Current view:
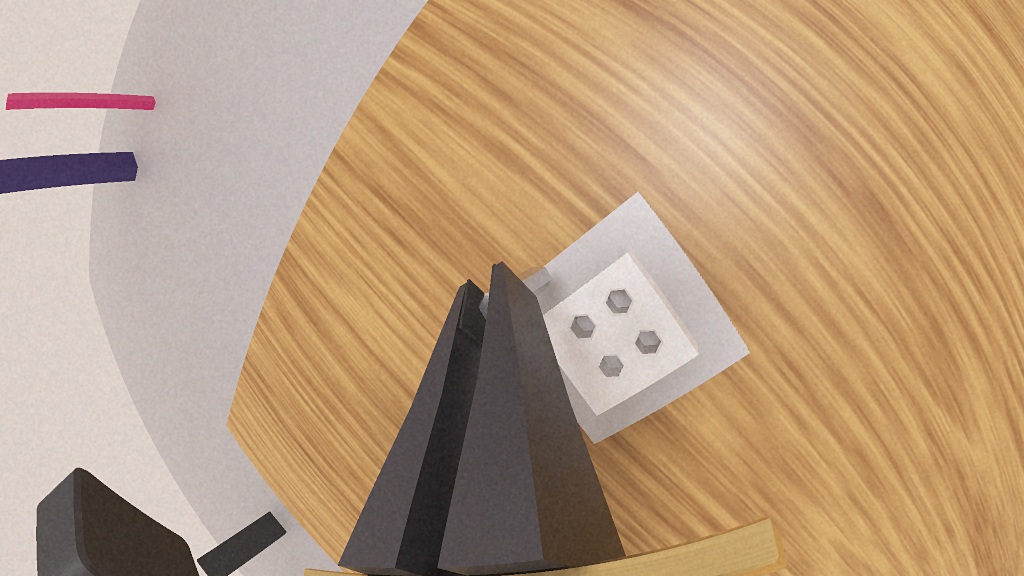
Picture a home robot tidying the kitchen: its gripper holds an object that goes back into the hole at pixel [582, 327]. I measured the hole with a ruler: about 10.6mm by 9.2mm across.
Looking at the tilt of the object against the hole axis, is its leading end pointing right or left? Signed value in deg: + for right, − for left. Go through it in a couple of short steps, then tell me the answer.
Leading end at (540, 277)
10 mm back along its center line: (530, 283)
If it were straight, that would be at (531, 282)
The difference has a component of 0.3 px left
At about 2.64 px/mm, that's 0.3 / 2.64 = 0.1 mm
Its back end leans asin(0.1 / 10) = 1° that way, so its leading end points right
=> +1
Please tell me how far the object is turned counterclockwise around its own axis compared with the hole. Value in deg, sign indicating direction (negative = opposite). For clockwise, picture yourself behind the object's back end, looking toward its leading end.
-9
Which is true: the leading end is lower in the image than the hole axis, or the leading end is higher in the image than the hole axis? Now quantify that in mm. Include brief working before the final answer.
Leading end at (540, 277), hole at (582, 327)
Gap along the axis ≈ 8.9 mm
Pushed straight in, it lands at (547, 274)
Its miss has a component of 50.4 px up in the image
Scale that way ≈ 2.44 px/mm
Offset = 50.4 / 2.44 = 20.7 mm
=> higher, 20.7 mm
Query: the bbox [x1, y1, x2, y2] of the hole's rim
[570, 316, 594, 339]
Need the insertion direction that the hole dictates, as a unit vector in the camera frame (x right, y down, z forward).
[0.38, -0.18, 0.91]
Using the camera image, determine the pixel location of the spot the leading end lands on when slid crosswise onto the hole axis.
(576, 334)
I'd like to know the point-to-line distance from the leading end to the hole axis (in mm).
25.6 mm
